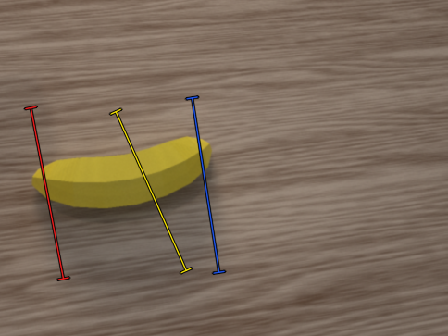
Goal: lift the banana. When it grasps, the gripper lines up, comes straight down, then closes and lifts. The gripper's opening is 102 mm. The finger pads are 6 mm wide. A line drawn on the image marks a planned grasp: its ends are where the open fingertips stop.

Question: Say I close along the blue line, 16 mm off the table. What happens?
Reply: It slips out of the fingers as they lift.
